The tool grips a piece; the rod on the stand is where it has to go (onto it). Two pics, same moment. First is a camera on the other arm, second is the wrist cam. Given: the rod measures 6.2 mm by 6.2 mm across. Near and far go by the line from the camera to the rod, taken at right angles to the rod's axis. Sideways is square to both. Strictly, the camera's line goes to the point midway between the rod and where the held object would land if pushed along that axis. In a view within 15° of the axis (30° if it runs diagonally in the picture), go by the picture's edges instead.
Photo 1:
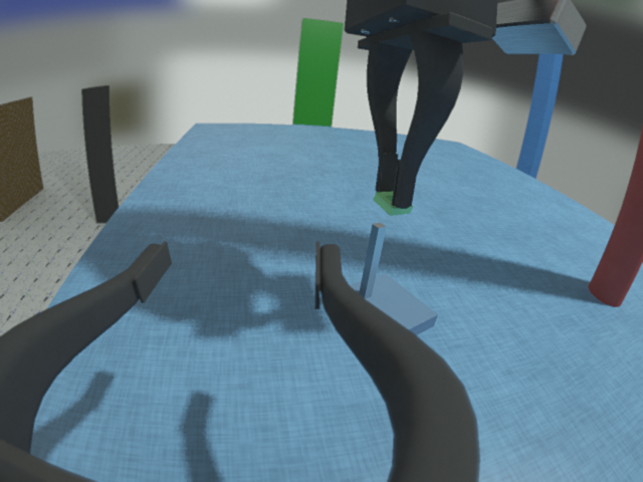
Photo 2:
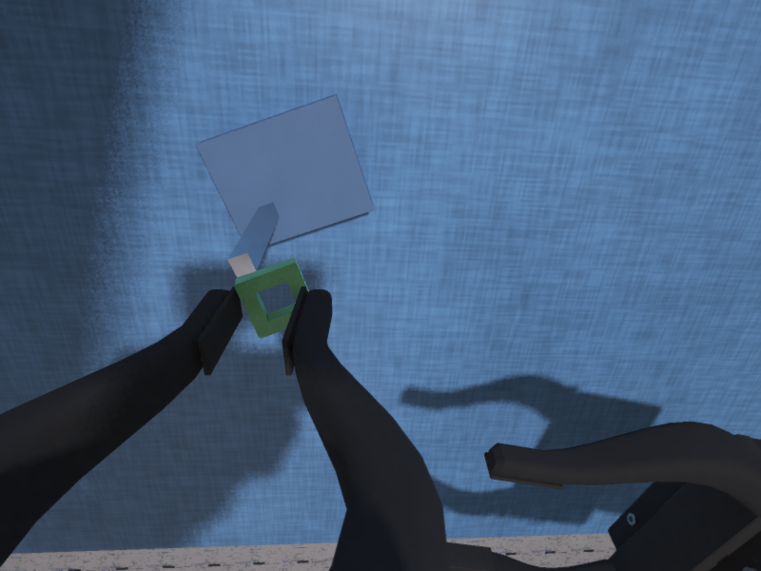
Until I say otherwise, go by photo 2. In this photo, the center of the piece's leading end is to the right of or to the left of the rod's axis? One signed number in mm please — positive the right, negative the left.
+12
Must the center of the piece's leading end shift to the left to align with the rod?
Yes
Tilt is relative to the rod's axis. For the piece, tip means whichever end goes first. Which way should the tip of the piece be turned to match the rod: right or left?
Right
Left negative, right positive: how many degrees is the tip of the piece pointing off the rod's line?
-6°
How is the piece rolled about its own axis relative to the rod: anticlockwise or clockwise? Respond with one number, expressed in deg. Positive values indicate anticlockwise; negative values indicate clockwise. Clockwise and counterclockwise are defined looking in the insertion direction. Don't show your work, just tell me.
-1
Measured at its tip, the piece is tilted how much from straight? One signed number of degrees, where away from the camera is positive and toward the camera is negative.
+9°
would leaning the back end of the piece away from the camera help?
yes
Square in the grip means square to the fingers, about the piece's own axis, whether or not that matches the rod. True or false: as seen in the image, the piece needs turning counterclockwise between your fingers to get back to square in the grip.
False
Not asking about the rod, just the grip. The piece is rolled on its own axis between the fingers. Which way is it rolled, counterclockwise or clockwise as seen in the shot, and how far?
Counterclockwise, 17°
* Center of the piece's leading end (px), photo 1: (391, 206)
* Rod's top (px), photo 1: (379, 225)
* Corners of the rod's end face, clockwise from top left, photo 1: (372, 223), (379, 222), (386, 226), (378, 228)
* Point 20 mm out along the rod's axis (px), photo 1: (385, 194)
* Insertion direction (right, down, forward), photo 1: [-0.10, 0.88, 0.47]
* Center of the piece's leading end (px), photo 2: (277, 294)
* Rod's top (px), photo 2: (242, 265)
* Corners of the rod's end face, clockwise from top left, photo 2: (227, 259), (247, 252), (256, 271), (237, 277)
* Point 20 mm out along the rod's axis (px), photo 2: (226, 297)
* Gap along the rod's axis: 17 mm
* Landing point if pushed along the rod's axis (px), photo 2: (284, 267)
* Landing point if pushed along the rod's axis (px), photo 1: (386, 234)
